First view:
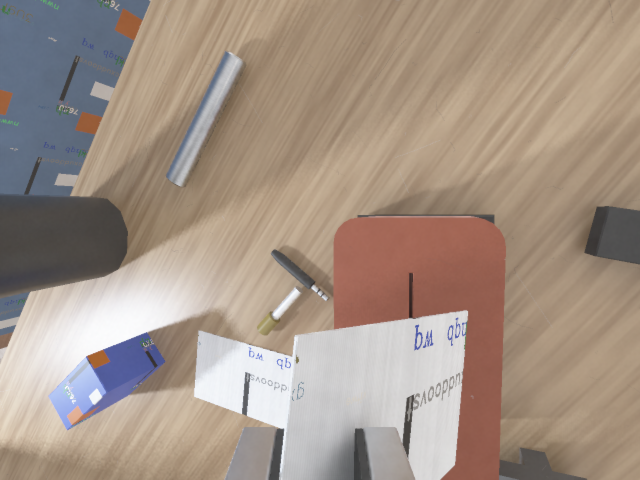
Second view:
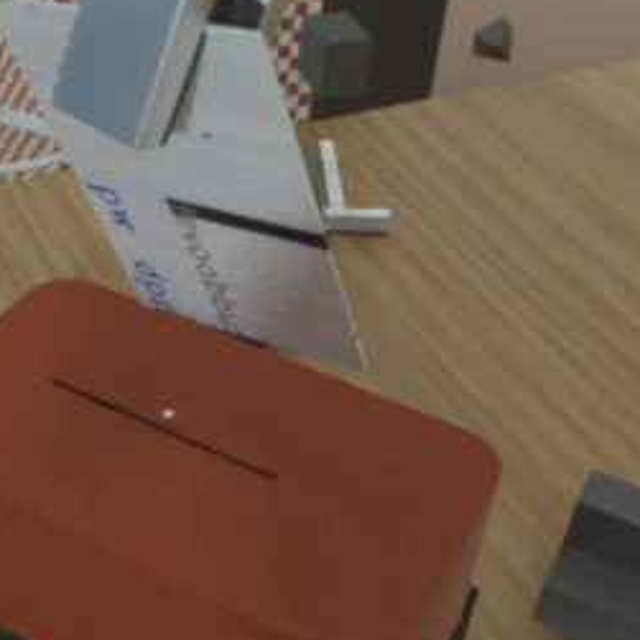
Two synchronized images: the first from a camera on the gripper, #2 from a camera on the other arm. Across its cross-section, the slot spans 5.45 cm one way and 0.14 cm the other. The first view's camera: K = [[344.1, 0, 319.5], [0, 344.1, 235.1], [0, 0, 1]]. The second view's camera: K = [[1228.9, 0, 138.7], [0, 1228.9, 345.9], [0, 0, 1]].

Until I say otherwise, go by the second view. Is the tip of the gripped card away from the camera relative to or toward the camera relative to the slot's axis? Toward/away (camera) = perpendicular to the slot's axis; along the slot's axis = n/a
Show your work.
The second view: tip at (249, 336), slot at (158, 425)
The first view: tip at (460, 386), slot at (410, 338)
Let g be the gap along the axis, d the offset away from the second view's camera, and s the offset to the right in the second view
s ≈ 17.6 mm
In the second view it looks 19.2 mm out along the axis: 0.73 g + 0.68 d - 0.03 s = 19.2
In the first view it looks 9.4 mm out along the axis: 0.36 g - 0.64 d + 0.68 s = 9.4
Solving: g = 15.3 mm, d = 12.6 mm
=> Away
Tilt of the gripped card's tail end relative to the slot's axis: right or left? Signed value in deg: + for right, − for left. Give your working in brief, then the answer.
Tip at (249, 336)
50 mm back along its center line: (179, 170)
If it were straight, that would be at (270, 120)
The difference has a component of 87.7 px left
At about 5.6 px/mm, that's 87.7 / 5.6 = 15.7 mm
Its tail end leans asin(15.7 / 50) = 18° that way, so its tip points right
=> -18
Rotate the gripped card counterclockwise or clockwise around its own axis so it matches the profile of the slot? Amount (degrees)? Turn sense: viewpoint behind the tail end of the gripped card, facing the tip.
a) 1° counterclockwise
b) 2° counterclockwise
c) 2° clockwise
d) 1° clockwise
b
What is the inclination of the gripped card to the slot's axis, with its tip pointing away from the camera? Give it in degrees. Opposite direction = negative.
15
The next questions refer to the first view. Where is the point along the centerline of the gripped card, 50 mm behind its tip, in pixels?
(387, 429)
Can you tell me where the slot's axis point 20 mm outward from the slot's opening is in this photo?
(404, 357)
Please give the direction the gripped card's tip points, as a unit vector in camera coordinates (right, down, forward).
[0.67, 0.11, 0.74]
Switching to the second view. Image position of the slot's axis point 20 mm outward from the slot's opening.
(161, 351)
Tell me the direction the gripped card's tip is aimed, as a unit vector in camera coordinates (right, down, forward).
[0.32, 0.58, 0.75]
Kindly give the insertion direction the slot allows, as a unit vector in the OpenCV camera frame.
[-0.02, 0.78, 0.63]
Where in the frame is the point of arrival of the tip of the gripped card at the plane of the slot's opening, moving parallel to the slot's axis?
(244, 391)
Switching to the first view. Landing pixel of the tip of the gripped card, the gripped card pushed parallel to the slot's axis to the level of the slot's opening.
(459, 368)
